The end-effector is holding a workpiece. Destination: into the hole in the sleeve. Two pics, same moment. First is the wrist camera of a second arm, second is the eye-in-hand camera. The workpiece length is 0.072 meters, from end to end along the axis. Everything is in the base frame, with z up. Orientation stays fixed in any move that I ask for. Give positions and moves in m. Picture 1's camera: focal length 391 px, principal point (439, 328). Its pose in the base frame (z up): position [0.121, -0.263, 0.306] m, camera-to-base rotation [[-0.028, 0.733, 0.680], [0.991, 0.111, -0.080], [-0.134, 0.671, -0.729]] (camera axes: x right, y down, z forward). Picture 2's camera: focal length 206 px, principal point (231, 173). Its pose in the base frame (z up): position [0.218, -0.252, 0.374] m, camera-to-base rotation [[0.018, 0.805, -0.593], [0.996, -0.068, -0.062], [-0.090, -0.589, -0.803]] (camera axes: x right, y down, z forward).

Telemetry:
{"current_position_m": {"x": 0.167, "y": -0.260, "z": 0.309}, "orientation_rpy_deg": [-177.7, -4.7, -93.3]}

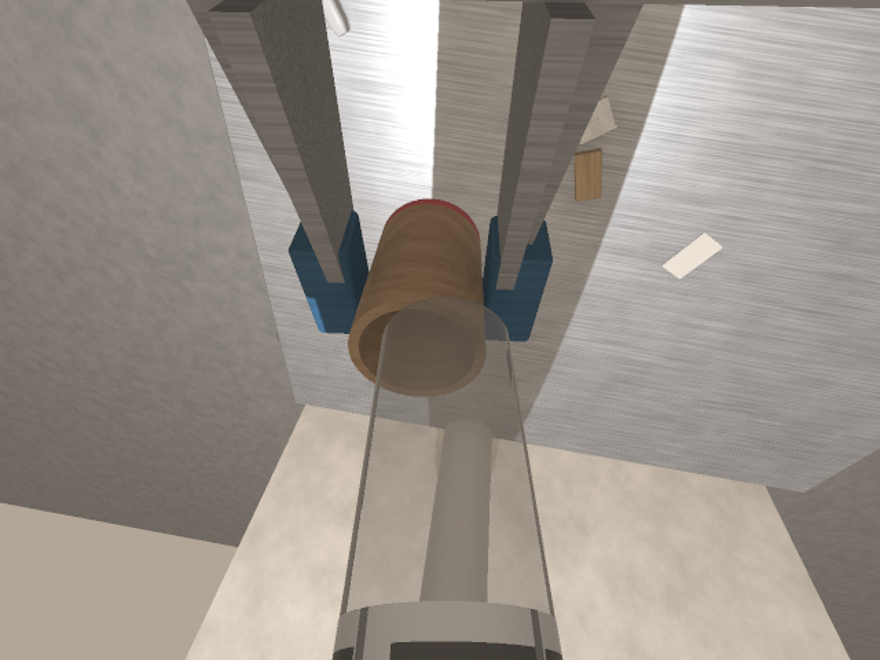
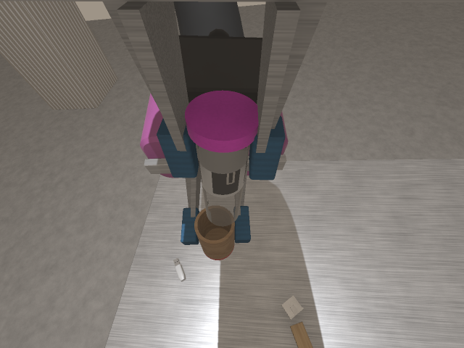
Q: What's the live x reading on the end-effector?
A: 0.167
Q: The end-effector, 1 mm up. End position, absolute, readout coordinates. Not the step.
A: {"x": 0.167, "y": -0.260, "z": 0.310}
